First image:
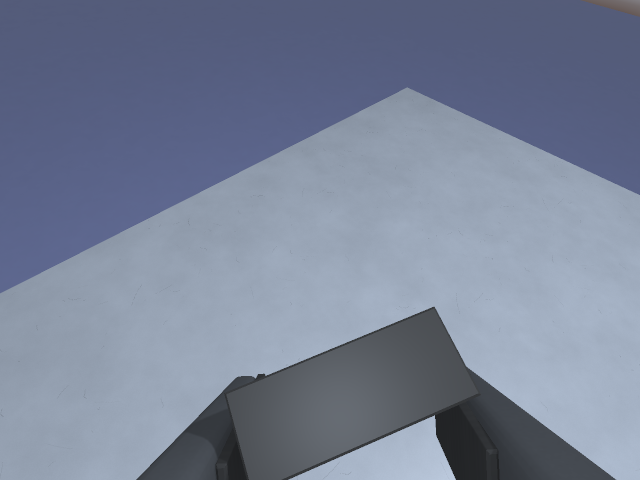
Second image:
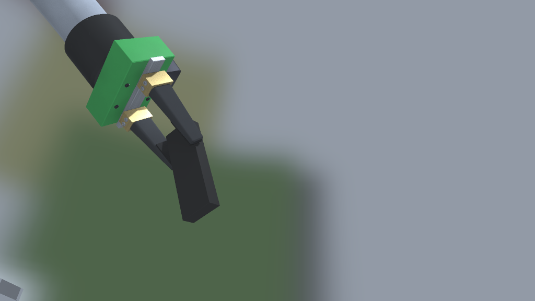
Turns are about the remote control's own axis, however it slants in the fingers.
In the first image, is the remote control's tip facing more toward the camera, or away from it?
Away

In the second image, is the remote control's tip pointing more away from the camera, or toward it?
Toward

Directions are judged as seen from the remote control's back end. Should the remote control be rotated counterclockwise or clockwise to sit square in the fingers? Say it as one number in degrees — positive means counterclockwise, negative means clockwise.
-18

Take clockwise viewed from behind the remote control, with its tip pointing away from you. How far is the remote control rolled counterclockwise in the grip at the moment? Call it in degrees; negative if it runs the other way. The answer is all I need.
18

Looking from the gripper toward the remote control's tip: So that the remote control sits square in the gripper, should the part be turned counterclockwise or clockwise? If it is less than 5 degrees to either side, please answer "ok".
Clockwise

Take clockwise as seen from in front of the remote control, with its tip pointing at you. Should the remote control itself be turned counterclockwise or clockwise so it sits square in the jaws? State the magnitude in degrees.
Counterclockwise, 18 degrees
